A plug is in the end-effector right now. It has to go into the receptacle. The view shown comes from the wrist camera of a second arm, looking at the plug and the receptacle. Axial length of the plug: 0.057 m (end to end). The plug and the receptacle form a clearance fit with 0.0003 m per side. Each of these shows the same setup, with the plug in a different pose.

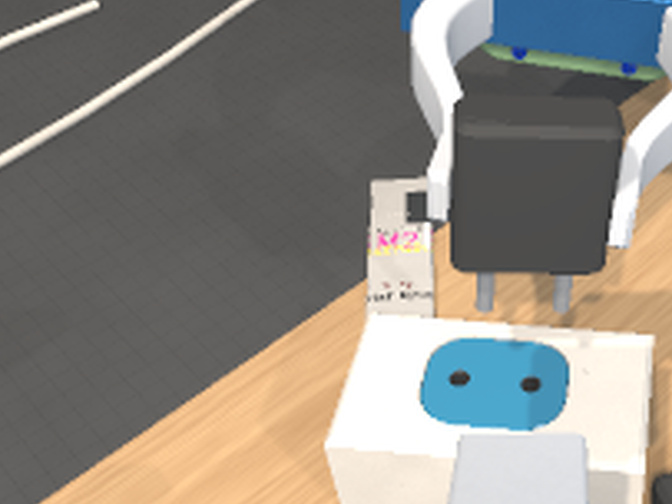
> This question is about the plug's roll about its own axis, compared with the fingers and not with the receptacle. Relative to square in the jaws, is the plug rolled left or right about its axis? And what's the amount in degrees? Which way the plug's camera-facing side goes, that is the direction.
Right, 12°
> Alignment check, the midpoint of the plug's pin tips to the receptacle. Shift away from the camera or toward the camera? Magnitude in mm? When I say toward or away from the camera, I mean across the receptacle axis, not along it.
Toward, 2 mm
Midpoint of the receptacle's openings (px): [495, 381]

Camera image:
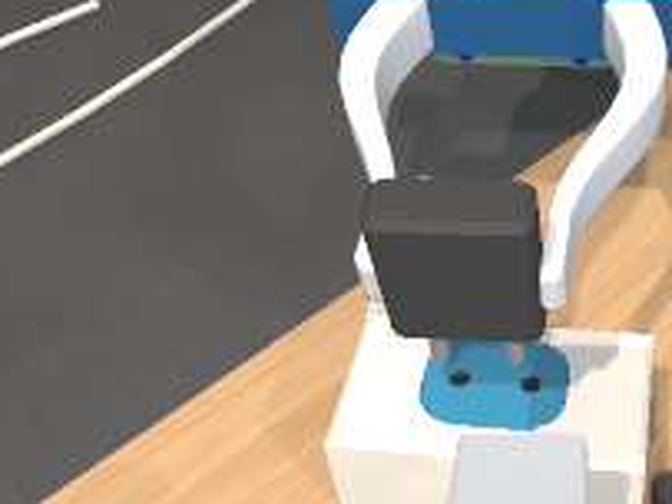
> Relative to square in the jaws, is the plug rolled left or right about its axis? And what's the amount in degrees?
Right, 1°
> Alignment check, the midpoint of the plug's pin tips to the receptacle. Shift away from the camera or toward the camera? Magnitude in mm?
Away, 5 mm
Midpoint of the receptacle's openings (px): [495, 381]
